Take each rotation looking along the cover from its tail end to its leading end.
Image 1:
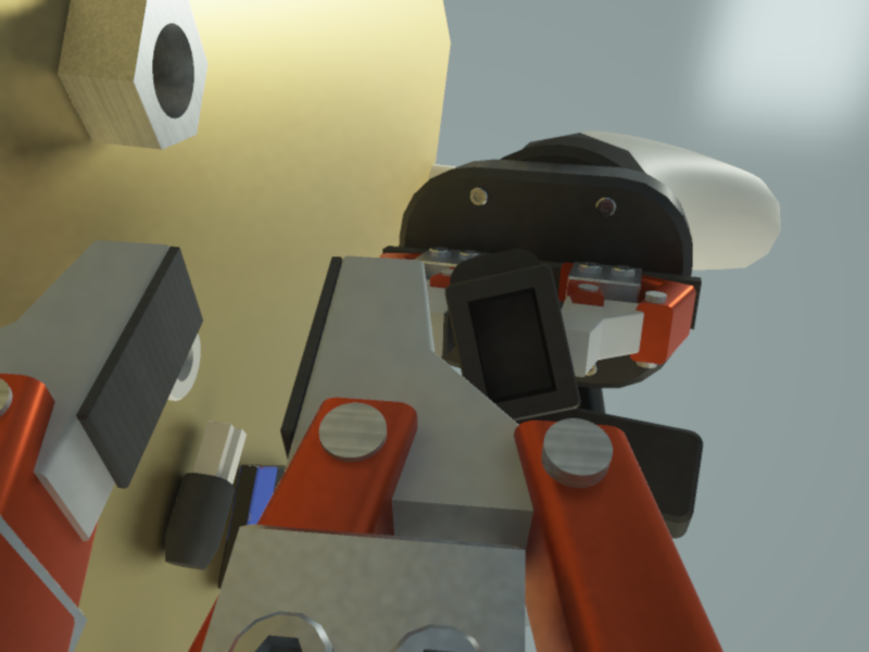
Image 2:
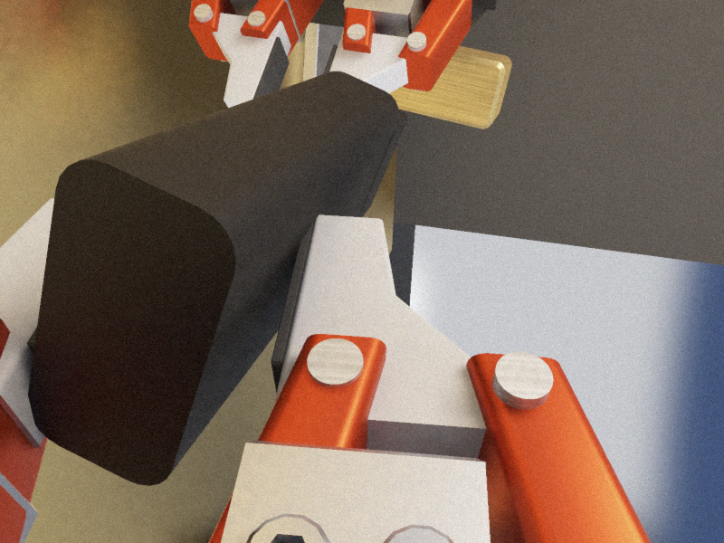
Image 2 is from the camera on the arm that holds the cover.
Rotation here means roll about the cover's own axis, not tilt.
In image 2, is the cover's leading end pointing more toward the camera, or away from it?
away

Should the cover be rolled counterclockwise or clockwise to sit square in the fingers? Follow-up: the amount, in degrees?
counterclockwise, 19.5 degrees

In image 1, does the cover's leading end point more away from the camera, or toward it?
toward

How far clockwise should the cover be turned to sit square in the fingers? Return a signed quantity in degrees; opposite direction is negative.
-19.5
